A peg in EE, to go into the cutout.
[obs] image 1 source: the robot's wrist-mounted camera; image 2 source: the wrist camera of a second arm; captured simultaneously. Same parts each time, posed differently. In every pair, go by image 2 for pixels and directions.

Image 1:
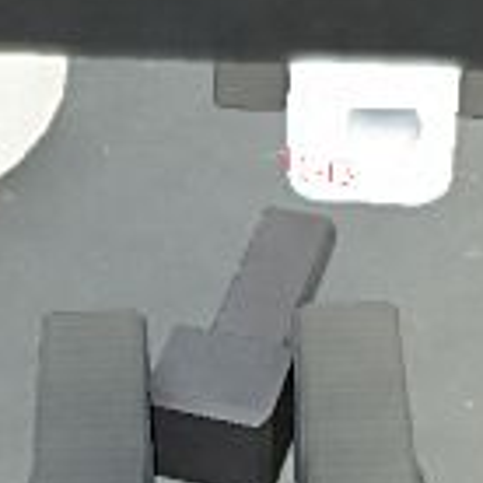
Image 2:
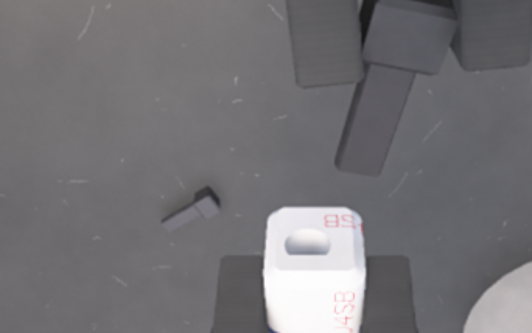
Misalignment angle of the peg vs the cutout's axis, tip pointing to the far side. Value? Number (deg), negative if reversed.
1

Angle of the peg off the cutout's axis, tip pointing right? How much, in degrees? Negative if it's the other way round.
-12

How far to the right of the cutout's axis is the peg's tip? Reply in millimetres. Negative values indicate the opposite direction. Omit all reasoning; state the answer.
8.6

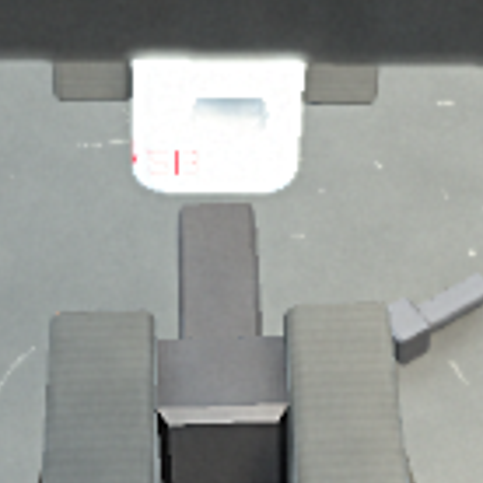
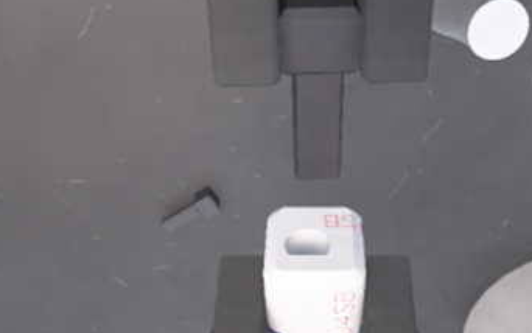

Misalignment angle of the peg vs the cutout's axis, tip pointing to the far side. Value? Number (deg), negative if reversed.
0

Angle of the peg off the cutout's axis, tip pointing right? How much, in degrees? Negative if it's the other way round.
0

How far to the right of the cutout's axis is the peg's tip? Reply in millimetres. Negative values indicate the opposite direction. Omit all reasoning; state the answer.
1.8

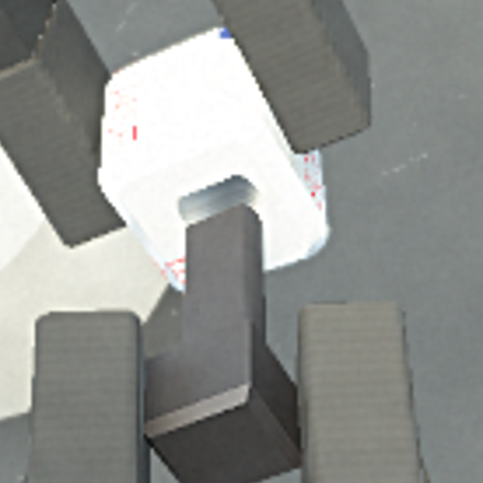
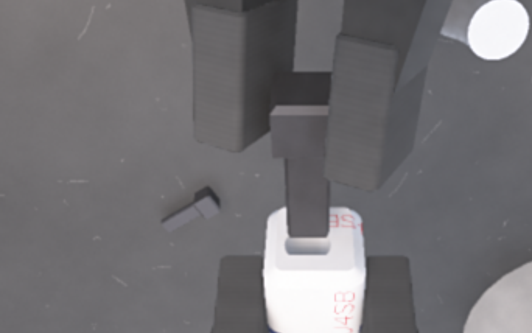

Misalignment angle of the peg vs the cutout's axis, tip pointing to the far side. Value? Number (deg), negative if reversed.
3

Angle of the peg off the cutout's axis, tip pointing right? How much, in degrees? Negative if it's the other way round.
0

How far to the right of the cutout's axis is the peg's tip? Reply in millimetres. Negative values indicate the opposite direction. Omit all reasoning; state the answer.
0.1

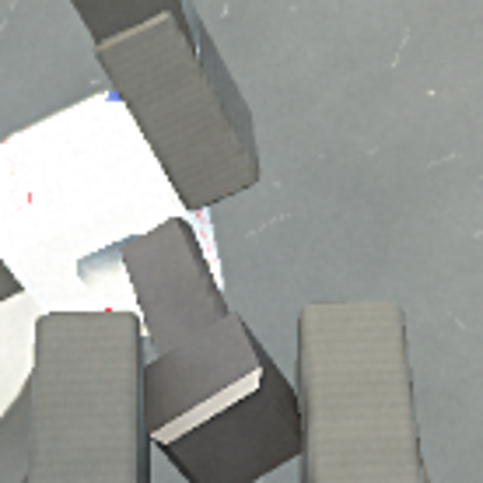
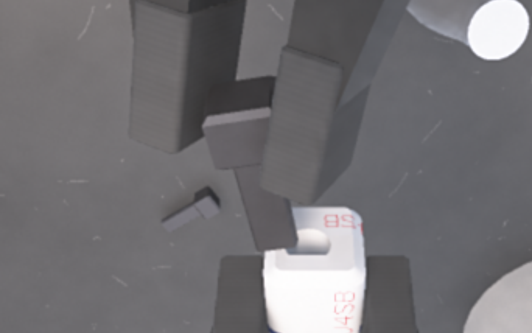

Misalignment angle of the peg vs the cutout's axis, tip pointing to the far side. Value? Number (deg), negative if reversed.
0

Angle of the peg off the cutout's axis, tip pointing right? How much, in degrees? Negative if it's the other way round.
8

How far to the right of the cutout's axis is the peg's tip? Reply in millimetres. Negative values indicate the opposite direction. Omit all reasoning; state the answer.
-5.8

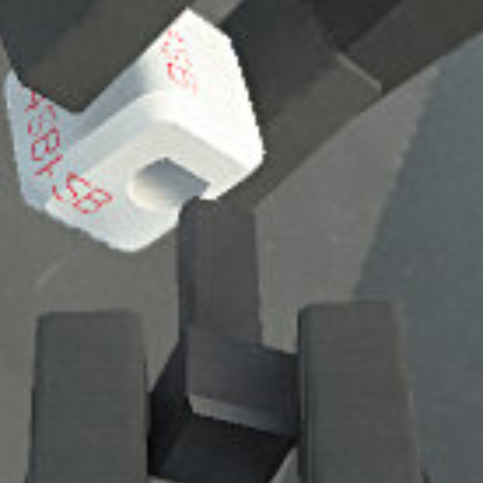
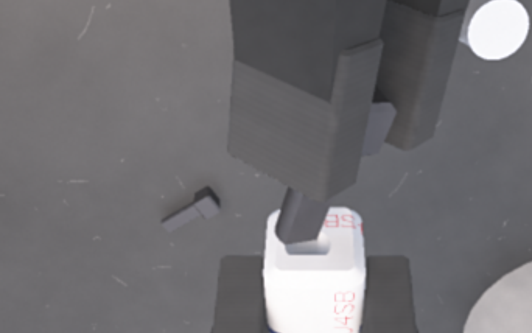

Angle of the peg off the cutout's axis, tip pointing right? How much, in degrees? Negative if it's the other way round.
-16

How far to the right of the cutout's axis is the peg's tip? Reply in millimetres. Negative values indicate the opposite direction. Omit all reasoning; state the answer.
-2.1

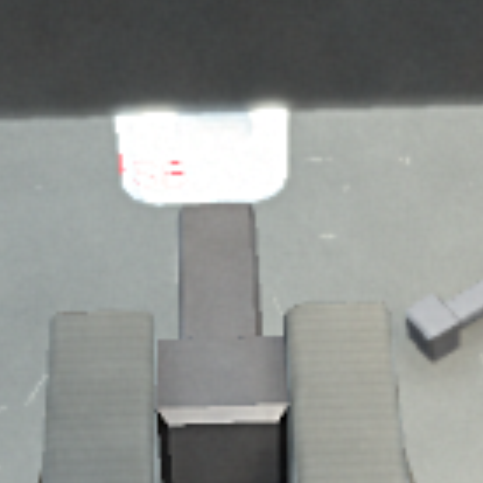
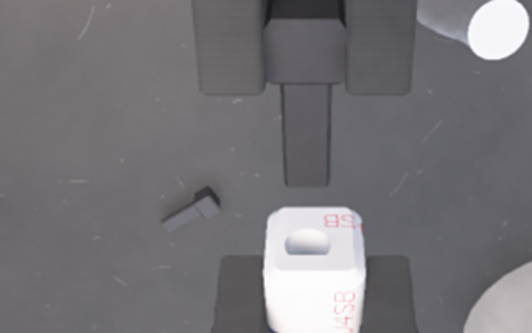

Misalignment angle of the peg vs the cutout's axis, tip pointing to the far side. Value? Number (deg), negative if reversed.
0

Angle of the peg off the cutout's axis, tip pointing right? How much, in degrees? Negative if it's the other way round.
0

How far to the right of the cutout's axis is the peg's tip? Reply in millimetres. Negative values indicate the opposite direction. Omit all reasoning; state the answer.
0.0
